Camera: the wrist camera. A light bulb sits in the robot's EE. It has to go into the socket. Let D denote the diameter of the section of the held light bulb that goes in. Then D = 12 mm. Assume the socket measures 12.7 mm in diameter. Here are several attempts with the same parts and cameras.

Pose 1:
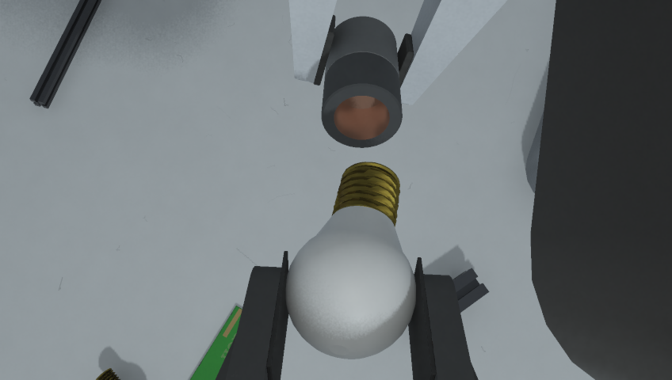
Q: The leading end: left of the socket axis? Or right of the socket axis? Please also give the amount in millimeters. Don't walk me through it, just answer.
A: Right, 1.9 mm
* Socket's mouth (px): (361, 118)
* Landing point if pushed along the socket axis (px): (369, 113)
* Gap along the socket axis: 21.9 mm

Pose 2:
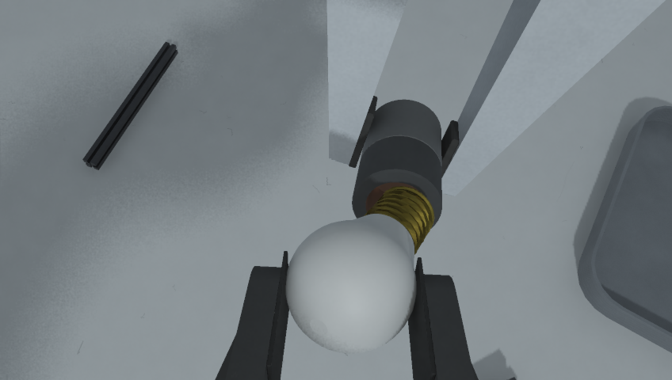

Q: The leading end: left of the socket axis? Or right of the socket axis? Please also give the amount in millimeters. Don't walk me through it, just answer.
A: Right, 2.3 mm
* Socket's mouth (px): (396, 207)
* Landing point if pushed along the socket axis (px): (407, 203)
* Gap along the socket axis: 2.4 mm

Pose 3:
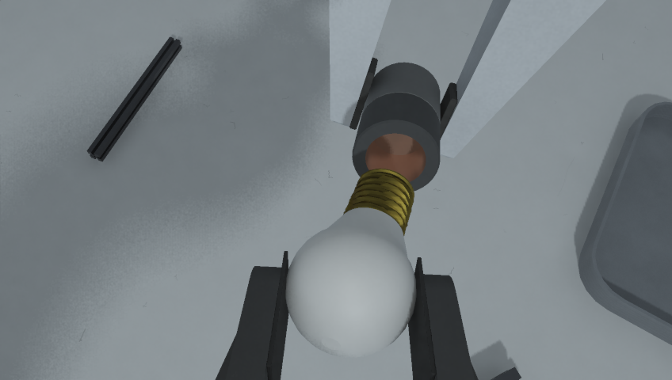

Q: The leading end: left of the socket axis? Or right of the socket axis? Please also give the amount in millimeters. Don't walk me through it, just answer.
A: Left, 1.1 mm
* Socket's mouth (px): (395, 159)
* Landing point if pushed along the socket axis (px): (389, 164)
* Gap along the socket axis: 9.4 mm

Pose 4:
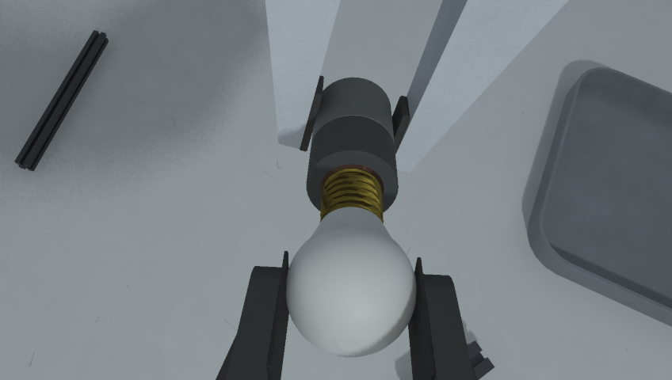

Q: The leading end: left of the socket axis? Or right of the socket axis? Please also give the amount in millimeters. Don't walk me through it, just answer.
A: 0.0 mm
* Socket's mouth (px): (352, 189)
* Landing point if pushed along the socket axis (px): (352, 189)
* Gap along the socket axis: 0.1 mm

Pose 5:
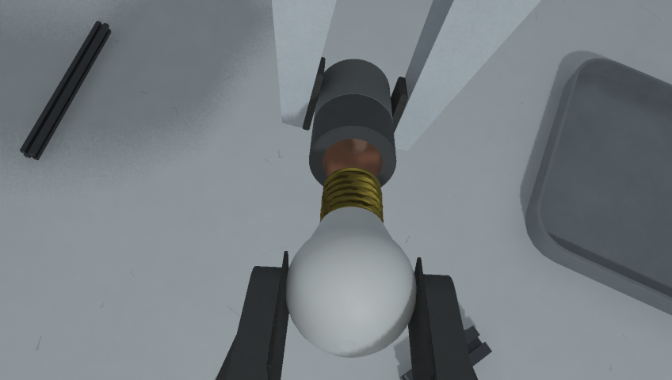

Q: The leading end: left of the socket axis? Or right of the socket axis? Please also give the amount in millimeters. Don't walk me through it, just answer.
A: 0.0 mm
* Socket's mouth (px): (352, 163)
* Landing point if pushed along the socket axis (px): (352, 164)
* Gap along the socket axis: 7.9 mm

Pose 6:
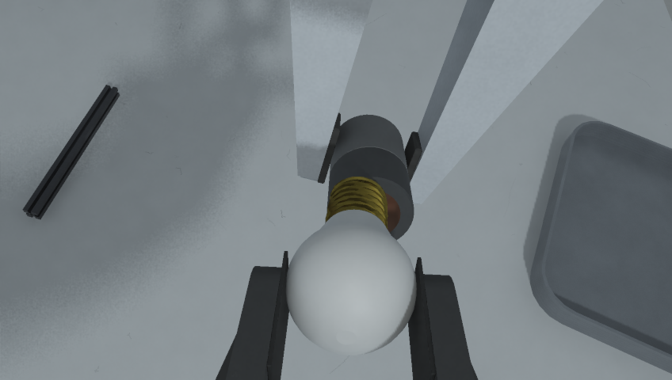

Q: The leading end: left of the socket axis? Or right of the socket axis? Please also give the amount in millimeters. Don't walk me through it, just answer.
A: Left, 2.4 mm
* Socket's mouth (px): (370, 214)
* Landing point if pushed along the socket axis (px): (358, 194)
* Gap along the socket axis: 1.9 mm

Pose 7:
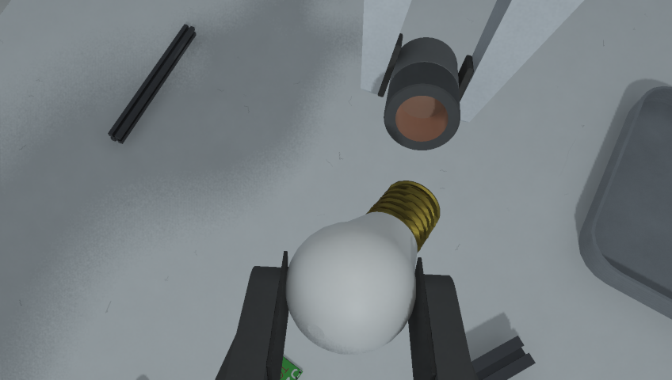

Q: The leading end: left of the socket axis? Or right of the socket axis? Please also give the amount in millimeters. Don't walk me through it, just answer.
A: Left, 0.6 mm
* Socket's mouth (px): (421, 119)
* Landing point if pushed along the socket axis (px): (418, 124)
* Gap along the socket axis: 31.9 mm
